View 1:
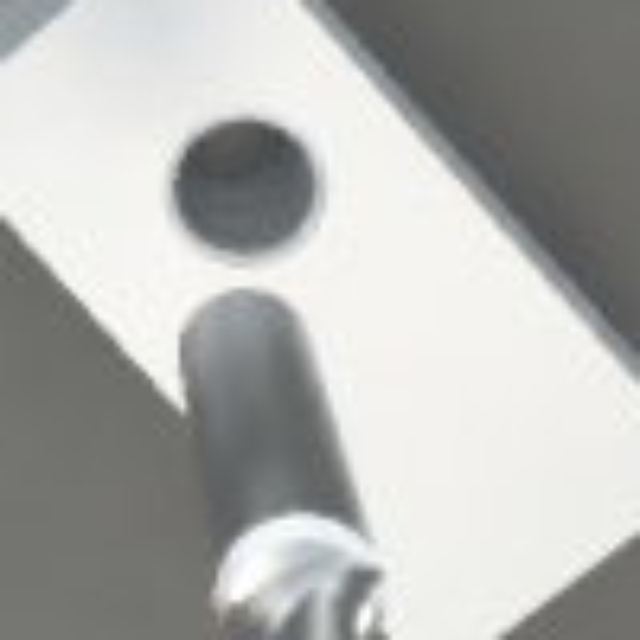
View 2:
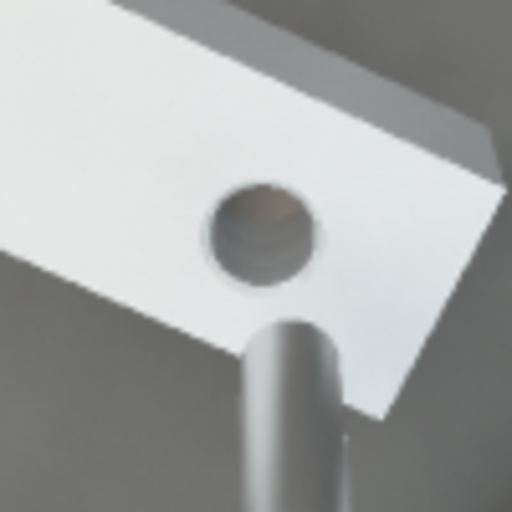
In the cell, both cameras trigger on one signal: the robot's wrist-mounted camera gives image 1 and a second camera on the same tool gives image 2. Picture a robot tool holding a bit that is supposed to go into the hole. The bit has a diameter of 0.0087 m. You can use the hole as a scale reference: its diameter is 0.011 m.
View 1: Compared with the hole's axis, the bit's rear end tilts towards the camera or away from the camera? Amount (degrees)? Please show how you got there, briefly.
Leading end at (244, 348)
30 mm back along its center line: (283, 517)
If it were straight, that would be at (286, 522)
The difference has a component of 5.0 px towards the camera
At about 16.99 px/mm, that's 5.0 / 16.99 = 0.3 mm
Its rear end leans asin(0.3 / 30) = 1° that way, so its leading end points away from the camera
Answer: towards, 1 degree
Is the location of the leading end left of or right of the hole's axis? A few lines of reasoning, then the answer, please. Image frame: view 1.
Leading end at (244, 348), hole at (245, 190)
Gap along the axis ≈ 38.7 mm
Pushed straight in, it lands at (205, 190)
Its miss has a component of 38.1 px left
Scale that way ≈ 12.94 px/mm
Offset = 38.1 / 12.94 = 2.9 mm
Answer: left
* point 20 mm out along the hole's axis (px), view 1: (267, 265)
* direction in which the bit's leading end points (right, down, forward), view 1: [0.10, -0.24, 0.97]
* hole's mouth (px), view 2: (262, 238)
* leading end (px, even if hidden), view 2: (290, 363)
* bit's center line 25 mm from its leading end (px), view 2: (293, 481)
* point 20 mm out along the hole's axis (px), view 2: (260, 303)
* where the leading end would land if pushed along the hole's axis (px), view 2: (290, 227)
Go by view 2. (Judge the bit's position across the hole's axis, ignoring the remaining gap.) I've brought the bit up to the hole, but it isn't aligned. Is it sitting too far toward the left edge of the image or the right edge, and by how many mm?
The right edge, 2.8 mm
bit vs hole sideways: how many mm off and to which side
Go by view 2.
2.8 mm, right
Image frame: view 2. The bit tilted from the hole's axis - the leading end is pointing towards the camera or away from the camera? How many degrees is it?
0 degrees
